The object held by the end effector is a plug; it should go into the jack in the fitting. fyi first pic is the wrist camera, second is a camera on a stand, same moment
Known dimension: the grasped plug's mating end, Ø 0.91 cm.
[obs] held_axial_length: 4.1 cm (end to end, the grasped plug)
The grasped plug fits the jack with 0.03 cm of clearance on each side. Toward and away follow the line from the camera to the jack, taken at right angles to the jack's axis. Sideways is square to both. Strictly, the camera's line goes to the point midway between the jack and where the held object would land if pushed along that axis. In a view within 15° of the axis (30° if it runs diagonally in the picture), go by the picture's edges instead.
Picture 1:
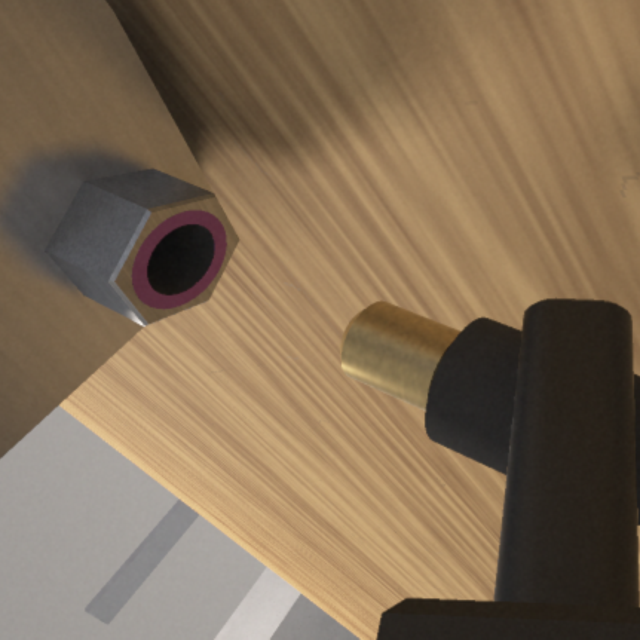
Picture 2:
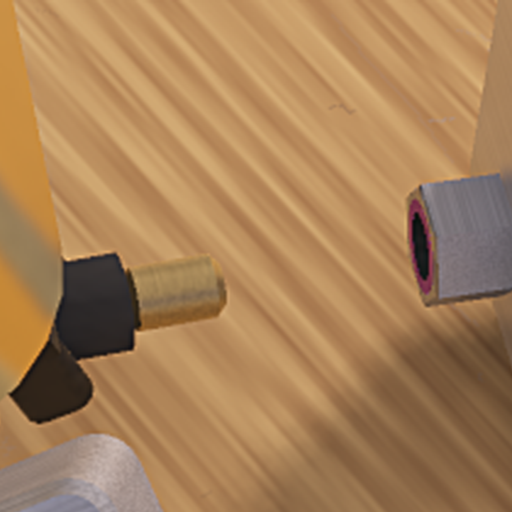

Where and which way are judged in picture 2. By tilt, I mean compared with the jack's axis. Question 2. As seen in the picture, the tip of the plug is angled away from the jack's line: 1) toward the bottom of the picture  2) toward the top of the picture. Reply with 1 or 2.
2
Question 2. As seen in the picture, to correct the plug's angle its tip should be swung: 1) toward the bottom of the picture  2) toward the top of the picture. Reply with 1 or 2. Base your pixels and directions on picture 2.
1
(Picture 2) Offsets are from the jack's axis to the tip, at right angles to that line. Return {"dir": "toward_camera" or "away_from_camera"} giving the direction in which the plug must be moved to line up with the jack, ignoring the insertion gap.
{"dir": "away_from_camera"}
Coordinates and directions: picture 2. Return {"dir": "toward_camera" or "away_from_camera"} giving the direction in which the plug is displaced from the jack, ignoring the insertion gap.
{"dir": "toward_camera"}
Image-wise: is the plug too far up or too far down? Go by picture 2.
Too far down
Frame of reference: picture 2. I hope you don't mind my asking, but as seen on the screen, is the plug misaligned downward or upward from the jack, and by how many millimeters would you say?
Downward, 1 mm
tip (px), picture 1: (359, 335)
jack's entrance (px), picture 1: (182, 259)
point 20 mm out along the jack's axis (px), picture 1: (302, 314)
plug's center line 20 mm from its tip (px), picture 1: (511, 399)
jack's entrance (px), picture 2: (420, 246)
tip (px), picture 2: (220, 284)
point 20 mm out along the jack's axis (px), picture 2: (282, 266)
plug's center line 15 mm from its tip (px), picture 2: (116, 302)
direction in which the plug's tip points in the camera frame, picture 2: [0.97, -0.19, 0.14]
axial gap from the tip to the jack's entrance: 29 mm
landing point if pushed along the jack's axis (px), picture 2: (423, 255)
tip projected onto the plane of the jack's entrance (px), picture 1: (176, 252)
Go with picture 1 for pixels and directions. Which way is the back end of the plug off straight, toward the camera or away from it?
Toward the camera, by 2°.
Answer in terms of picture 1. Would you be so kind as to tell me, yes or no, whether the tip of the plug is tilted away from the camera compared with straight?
Yes
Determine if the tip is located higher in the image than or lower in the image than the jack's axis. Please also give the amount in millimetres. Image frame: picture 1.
1 mm higher
